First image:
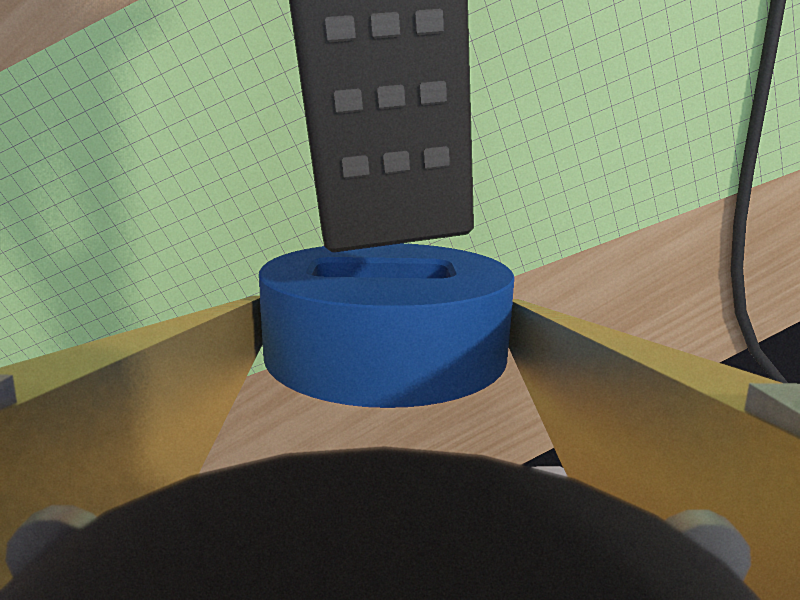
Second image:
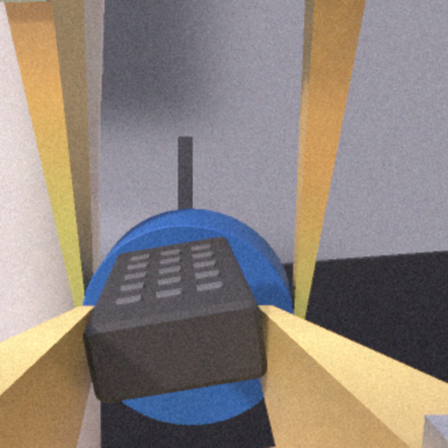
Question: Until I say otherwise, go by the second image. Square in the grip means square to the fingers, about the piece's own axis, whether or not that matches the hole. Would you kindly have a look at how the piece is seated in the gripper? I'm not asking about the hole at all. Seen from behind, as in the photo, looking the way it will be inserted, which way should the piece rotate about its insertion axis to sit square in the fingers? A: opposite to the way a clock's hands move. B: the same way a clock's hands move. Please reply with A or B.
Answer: B

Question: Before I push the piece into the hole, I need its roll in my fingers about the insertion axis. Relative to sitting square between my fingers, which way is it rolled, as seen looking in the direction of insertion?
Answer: Counterclockwise

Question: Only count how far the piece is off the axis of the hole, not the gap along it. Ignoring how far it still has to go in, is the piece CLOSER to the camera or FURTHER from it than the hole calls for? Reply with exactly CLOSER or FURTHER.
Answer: CLOSER

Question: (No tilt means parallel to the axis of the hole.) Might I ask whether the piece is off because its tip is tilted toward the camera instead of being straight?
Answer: No

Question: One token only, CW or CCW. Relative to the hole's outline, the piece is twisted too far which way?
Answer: CCW

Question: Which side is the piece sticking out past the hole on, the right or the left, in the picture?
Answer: left

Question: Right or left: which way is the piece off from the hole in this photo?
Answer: It's off to the left.

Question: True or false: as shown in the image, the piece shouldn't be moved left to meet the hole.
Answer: True

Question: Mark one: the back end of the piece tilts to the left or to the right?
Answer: right

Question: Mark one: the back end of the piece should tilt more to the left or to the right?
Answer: left

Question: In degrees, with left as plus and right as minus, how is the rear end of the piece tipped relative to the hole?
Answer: -4.2°
